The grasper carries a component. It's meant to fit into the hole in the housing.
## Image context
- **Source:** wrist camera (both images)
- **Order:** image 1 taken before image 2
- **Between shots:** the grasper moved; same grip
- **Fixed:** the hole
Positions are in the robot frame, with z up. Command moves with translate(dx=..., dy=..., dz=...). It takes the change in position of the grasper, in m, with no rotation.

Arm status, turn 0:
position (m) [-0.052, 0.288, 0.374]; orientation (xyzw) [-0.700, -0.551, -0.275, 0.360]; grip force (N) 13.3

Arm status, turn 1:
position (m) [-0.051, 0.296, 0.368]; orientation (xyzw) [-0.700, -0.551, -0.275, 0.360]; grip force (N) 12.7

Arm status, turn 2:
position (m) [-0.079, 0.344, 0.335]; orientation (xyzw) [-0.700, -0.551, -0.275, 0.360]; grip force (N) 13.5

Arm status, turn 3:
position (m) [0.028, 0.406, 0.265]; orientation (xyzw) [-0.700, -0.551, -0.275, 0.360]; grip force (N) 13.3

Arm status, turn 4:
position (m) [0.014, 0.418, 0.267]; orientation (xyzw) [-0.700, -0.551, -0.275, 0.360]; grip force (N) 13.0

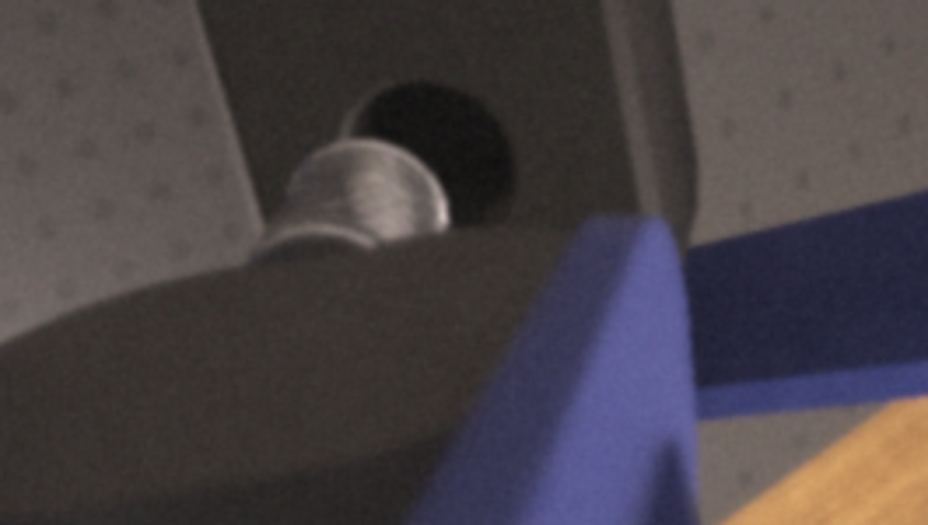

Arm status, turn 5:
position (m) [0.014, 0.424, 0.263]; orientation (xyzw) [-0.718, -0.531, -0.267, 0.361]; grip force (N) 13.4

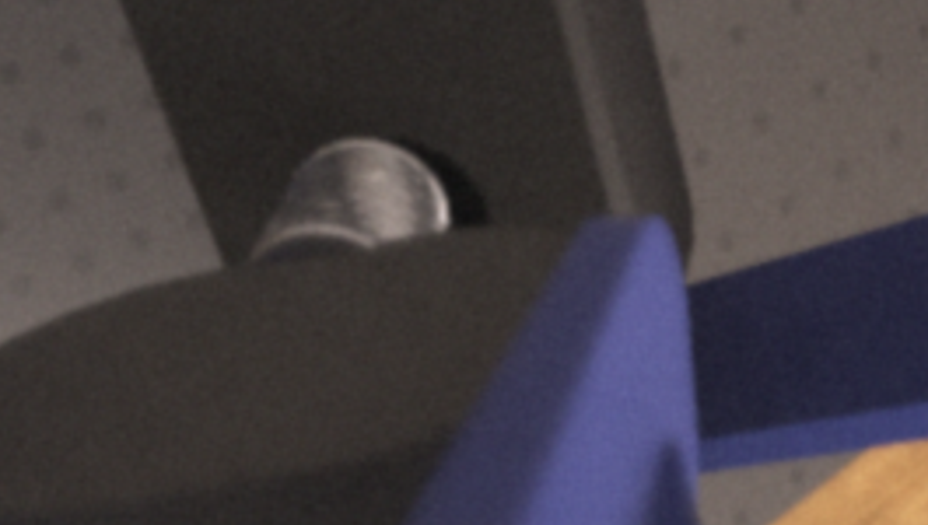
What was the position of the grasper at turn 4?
[0.014, 0.418, 0.267]

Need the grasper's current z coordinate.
0.263 m
